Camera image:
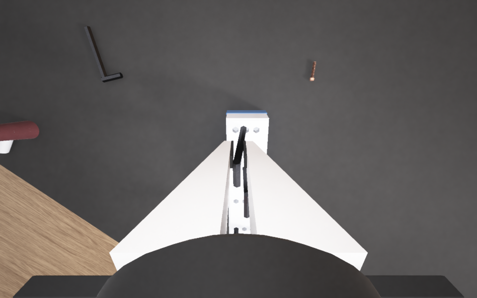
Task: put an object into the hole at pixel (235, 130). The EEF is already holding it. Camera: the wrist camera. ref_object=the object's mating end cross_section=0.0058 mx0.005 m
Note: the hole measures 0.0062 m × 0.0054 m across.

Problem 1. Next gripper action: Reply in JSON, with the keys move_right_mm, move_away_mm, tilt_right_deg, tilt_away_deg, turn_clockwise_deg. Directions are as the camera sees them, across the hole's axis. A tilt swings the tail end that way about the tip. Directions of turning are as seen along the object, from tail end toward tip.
{"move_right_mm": -7.1, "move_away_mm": 1.9, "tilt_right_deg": 7, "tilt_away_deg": -11, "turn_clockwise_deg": 0}

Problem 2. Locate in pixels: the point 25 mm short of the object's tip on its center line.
(240, 144)

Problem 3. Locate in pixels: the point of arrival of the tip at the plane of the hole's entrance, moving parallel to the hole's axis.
(243, 127)
